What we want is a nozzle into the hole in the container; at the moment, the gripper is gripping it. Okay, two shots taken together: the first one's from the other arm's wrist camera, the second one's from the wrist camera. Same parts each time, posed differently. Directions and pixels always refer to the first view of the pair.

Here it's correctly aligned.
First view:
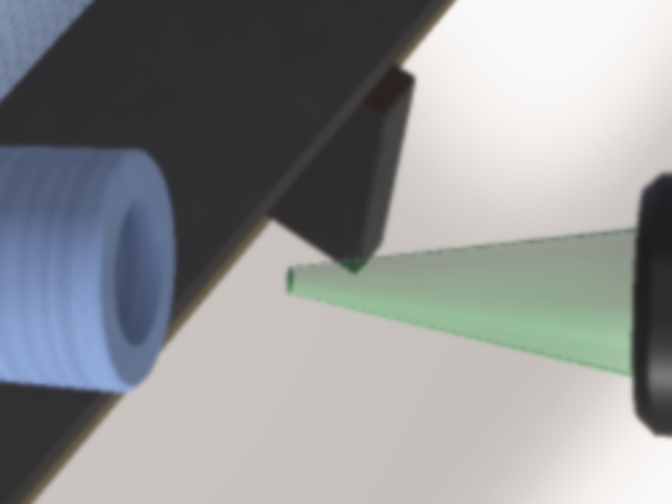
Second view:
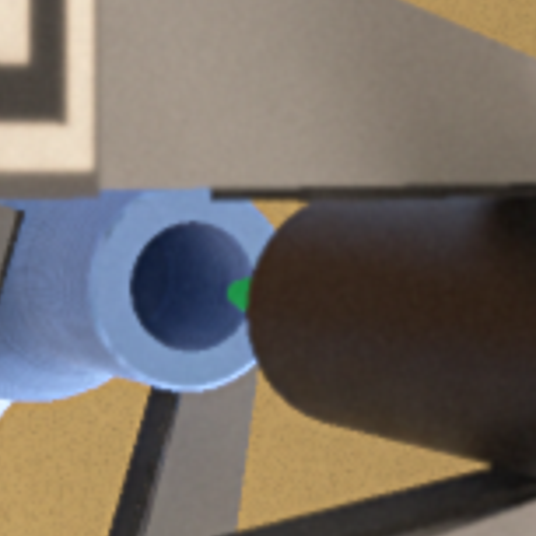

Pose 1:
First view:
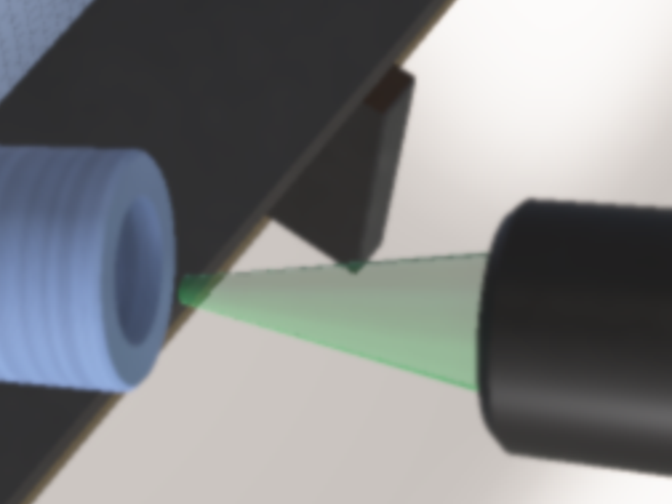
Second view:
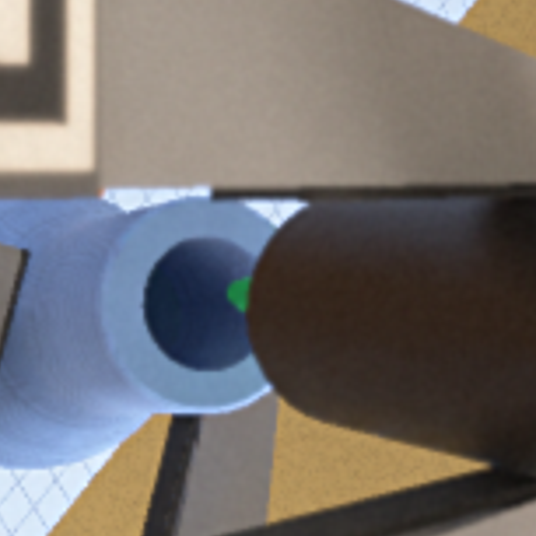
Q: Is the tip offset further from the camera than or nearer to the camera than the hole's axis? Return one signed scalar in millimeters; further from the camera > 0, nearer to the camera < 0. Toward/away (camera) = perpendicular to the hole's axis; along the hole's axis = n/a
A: 1

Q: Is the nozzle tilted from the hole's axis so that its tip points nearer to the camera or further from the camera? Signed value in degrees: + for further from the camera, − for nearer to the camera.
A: 5.2

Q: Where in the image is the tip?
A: (184, 289)

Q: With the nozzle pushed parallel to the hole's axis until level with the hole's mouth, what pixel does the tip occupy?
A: (144, 287)
